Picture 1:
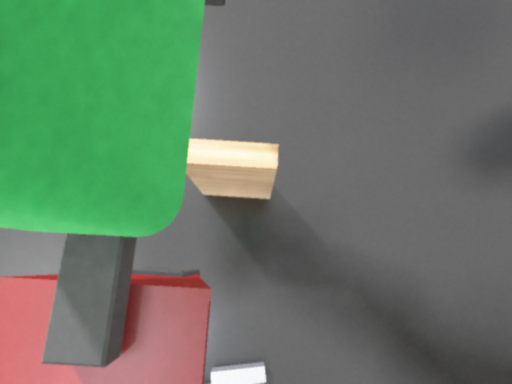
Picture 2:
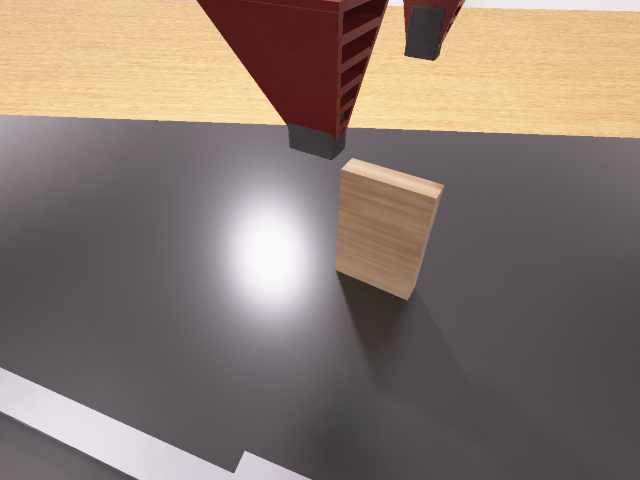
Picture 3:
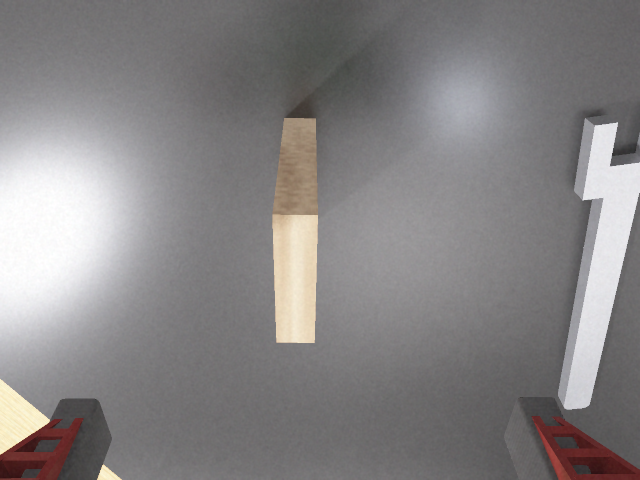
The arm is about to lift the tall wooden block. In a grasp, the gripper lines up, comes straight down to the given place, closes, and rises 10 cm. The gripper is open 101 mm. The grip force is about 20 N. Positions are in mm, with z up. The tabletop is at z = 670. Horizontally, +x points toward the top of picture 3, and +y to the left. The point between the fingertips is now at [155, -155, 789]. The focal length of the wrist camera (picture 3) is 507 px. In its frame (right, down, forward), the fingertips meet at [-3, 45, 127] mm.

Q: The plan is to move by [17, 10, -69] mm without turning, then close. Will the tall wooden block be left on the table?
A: No
